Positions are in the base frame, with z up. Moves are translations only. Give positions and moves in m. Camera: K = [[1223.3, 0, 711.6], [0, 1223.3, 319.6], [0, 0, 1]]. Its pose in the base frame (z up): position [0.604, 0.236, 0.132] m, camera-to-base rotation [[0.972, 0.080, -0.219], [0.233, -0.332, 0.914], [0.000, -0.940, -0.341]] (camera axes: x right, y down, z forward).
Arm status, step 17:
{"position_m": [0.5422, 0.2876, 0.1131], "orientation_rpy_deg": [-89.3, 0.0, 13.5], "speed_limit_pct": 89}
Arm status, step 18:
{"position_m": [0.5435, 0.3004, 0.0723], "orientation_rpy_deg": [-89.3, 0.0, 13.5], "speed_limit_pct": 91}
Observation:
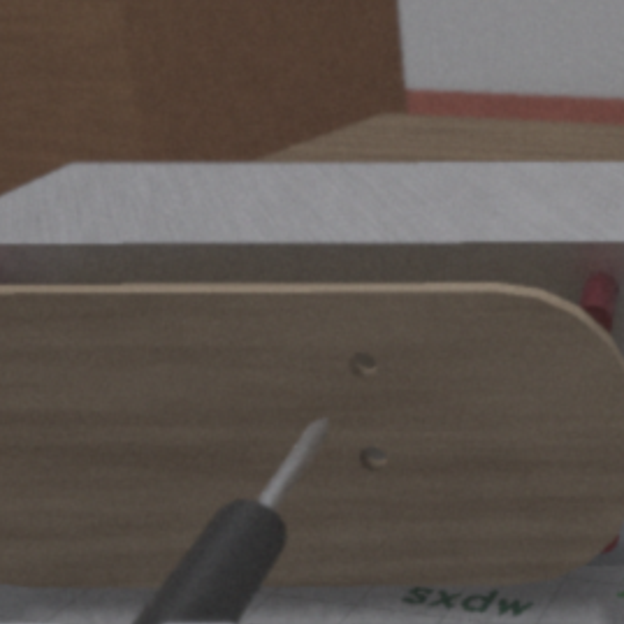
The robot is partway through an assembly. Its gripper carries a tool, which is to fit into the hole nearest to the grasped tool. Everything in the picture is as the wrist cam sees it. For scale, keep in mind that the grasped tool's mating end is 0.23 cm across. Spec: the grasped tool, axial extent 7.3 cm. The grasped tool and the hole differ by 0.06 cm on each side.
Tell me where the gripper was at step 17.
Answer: [0.5422, 0.2876, 0.1131]
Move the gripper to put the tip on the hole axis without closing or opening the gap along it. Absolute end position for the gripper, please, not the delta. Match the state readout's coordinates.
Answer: [0.5435, 0.3004, 0.0723]
